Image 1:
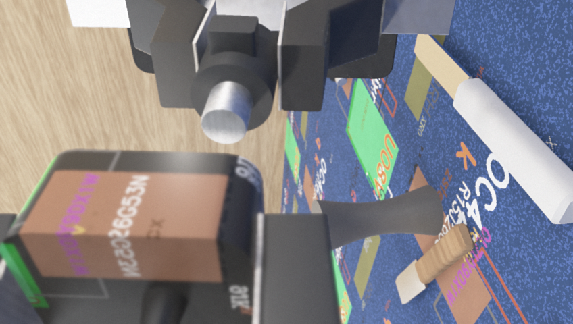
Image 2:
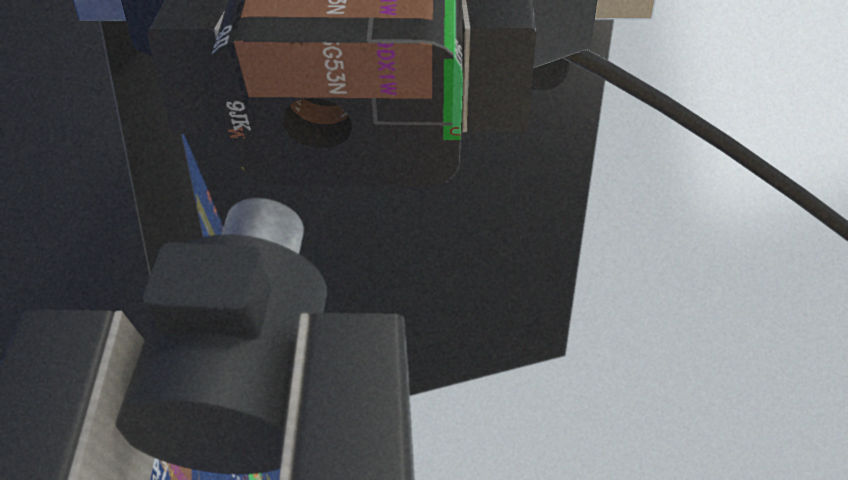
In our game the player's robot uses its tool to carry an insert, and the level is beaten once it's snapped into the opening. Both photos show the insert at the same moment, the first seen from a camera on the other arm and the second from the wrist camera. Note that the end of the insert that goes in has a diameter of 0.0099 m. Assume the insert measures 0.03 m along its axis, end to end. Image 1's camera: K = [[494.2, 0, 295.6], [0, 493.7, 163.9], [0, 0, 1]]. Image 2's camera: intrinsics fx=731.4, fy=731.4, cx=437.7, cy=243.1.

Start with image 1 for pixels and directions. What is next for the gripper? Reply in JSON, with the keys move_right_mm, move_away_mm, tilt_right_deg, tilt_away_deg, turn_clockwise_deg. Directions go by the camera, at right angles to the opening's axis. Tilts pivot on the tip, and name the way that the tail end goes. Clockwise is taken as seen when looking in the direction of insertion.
{"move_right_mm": -2.5, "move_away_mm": 4.6, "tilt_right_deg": -2, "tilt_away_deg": 3, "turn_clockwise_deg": 0}
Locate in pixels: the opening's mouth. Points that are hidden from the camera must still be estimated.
(187, 215)
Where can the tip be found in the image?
(223, 127)
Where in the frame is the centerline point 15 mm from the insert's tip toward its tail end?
(235, 86)
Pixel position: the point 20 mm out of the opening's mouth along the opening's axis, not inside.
(206, 145)
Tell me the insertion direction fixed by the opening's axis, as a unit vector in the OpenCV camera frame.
[-0.03, 0.66, -0.75]
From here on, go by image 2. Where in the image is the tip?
(266, 222)
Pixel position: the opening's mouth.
(317, 124)
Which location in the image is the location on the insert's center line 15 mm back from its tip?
(240, 319)
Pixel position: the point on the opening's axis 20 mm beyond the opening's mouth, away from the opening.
(300, 228)
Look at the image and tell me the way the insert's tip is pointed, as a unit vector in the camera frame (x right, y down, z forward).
[0.06, -0.78, 0.62]
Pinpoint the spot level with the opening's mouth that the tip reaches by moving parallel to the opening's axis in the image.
(288, 105)
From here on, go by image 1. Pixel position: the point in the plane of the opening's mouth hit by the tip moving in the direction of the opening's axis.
(205, 201)
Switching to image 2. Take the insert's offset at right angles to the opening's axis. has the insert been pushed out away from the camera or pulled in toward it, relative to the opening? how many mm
pulled in toward the camera, 2.6 mm
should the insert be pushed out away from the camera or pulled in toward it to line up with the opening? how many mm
pushed out away from the camera, 2.6 mm
